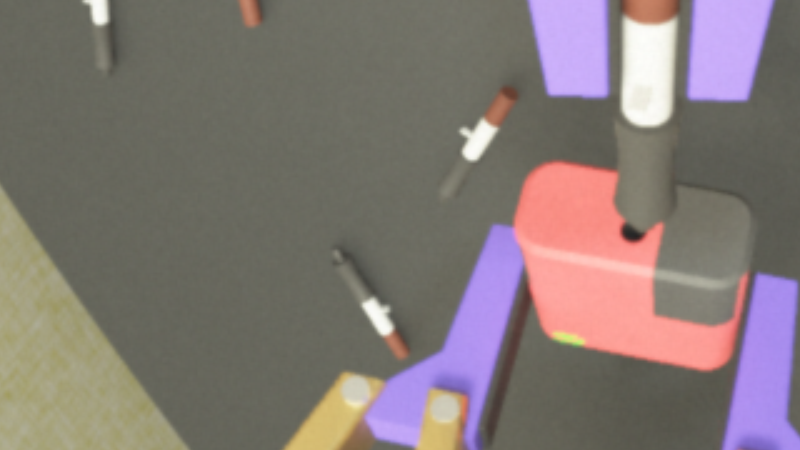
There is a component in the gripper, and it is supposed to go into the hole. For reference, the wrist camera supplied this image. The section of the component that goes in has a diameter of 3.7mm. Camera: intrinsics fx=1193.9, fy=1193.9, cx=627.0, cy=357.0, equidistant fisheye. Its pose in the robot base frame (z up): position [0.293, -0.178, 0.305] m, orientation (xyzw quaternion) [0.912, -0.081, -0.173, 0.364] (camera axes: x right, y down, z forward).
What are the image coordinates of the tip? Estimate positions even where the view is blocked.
[644, 222]

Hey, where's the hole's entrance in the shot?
[633, 230]

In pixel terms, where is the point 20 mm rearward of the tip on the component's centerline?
[646, 137]

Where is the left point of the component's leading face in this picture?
[631, 222]

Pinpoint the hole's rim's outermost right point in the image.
[647, 230]

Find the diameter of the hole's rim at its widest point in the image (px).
28

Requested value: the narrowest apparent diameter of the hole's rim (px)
26

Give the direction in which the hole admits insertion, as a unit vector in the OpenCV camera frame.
[0.03, 0.29, 0.96]

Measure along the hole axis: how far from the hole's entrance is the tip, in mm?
5.7 mm

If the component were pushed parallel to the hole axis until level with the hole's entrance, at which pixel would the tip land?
[645, 237]

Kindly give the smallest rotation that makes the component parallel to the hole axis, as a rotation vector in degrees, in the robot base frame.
[9, -3, -1]

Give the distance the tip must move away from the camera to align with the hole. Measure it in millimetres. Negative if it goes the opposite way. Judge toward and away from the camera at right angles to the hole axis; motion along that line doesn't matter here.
1.2

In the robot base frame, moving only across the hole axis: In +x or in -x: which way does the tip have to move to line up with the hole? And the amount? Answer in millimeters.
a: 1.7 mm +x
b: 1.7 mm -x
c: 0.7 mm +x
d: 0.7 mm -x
b

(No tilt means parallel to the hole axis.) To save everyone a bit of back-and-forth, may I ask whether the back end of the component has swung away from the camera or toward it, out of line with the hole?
Away

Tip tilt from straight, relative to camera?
10° toward the camera.

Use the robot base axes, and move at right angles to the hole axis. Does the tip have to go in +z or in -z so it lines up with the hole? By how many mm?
0.6 mm -z

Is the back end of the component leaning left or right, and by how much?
Right, 2°

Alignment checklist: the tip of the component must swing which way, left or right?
right

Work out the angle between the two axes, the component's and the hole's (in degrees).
10
